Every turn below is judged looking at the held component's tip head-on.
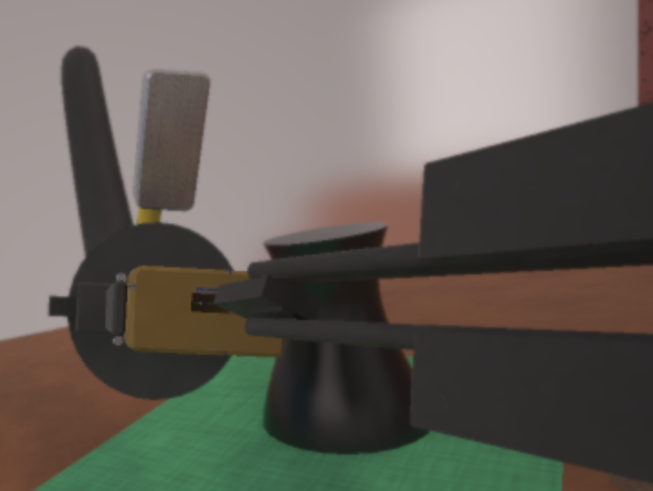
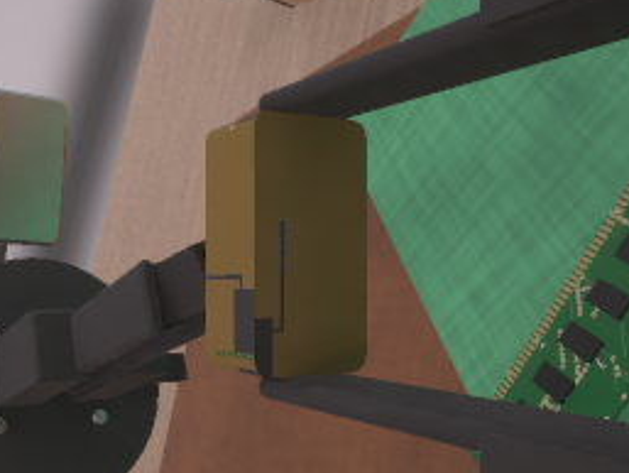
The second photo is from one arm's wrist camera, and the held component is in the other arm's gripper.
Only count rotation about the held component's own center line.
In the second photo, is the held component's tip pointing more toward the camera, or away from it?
toward
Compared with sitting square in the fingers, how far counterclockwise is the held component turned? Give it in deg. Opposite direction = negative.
20
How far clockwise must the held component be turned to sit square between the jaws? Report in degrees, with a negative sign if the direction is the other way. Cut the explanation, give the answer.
20
